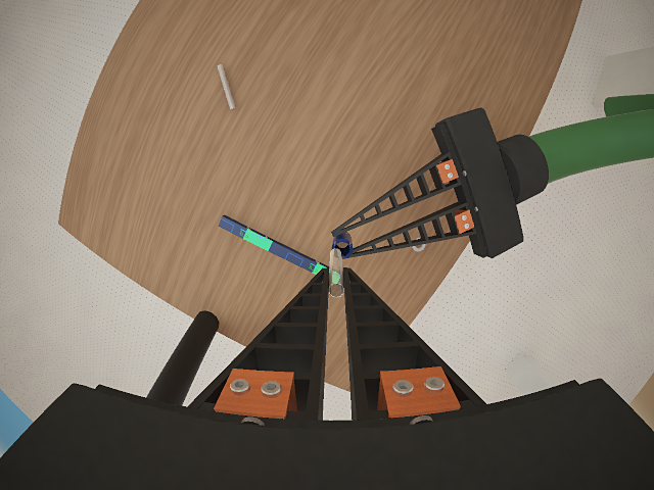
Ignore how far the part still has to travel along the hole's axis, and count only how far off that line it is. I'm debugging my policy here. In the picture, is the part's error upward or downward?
Downward

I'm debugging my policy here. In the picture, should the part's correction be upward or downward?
Upward

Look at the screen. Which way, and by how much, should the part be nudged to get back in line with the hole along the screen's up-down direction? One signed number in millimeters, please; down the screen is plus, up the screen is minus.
-1.7 mm

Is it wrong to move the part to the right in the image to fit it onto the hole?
No

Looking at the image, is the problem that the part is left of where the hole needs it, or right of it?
It's left of it.

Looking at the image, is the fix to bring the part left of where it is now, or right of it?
The fix is to bring it right.

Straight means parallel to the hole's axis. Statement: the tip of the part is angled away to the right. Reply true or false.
false

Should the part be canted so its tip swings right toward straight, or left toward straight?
Right

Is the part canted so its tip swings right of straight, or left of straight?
Left
